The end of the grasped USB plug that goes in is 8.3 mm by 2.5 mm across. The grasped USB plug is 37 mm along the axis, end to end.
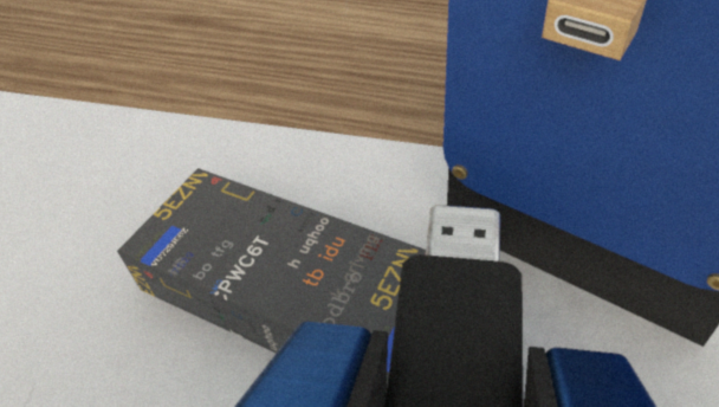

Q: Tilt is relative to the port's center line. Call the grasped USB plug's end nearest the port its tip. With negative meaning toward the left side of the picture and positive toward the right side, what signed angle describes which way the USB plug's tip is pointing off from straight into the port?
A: -27°

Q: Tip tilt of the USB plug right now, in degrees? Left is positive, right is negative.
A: +27°

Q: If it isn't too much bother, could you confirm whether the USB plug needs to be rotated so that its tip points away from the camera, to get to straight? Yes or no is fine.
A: Yes

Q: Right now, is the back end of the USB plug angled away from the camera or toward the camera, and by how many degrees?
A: Away from the camera, 4 degrees

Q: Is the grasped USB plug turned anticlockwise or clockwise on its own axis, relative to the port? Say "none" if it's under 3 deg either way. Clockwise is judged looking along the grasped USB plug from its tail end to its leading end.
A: none

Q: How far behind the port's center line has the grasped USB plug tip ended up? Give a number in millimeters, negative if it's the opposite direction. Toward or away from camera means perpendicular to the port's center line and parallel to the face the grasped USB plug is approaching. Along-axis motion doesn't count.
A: 2.0

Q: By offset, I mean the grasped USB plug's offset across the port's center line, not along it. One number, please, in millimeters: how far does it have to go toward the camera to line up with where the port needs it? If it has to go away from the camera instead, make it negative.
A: +2.0 mm

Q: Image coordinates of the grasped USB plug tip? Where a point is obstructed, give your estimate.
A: [464, 210]

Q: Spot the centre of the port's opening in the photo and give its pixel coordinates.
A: [583, 30]

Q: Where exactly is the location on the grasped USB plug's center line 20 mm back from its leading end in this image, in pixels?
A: [454, 393]

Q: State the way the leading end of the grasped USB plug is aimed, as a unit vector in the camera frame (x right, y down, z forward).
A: [0.12, -0.81, 0.58]

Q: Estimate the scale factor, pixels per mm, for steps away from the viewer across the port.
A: 5.4

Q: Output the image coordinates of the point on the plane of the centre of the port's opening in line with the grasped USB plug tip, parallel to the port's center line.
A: [581, 42]
